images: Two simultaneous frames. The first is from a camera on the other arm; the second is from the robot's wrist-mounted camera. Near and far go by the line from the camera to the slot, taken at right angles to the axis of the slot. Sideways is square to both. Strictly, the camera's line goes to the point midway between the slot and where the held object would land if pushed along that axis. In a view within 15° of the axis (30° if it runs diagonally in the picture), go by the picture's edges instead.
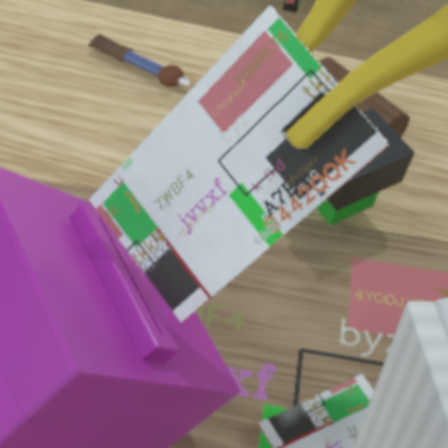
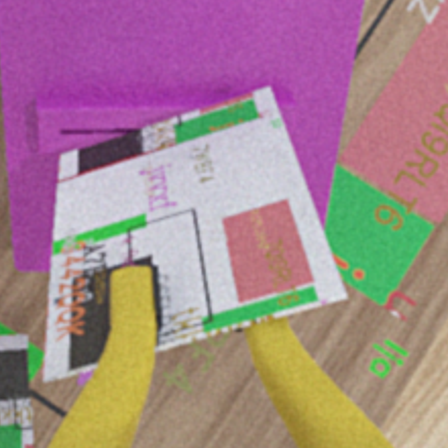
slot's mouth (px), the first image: [129, 273]
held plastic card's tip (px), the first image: [134, 260]
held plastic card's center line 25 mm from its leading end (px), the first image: [184, 212]
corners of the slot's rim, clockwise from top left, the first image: [99, 219], [102, 220], [162, 332], [159, 332]
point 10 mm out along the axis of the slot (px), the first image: [148, 255]
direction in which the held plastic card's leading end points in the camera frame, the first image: [-0.63, 0.58, 0.52]
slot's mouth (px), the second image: [166, 130]
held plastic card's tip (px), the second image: [163, 123]
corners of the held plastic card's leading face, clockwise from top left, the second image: [65, 153], [263, 88], [264, 91], [66, 156]
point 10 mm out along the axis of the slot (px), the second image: [169, 150]
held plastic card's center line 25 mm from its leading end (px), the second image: [169, 171]
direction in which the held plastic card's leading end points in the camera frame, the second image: [0.00, -0.56, 0.83]
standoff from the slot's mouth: 8 mm
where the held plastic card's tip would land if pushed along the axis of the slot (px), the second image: [160, 108]
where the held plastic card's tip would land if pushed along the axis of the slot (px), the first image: [120, 273]
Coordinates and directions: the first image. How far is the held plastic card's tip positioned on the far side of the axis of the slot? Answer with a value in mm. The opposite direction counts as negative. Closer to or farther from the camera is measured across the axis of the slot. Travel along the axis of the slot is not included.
-6
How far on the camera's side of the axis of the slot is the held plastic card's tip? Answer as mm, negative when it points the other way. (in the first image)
6
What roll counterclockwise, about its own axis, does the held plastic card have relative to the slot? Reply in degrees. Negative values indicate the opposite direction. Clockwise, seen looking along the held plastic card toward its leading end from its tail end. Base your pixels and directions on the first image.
20
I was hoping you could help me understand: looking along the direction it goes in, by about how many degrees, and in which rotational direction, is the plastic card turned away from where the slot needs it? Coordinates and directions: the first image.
20° counterclockwise
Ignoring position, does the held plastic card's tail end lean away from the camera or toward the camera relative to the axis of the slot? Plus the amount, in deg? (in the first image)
4 degrees toward
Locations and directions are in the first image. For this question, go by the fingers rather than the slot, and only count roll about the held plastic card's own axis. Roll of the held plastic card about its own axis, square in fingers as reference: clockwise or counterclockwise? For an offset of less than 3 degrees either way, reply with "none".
counterclockwise
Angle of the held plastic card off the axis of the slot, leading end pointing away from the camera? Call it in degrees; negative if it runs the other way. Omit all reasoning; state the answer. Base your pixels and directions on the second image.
4
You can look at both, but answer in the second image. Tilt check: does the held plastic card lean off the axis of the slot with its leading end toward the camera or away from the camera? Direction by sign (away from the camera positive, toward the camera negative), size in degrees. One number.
4
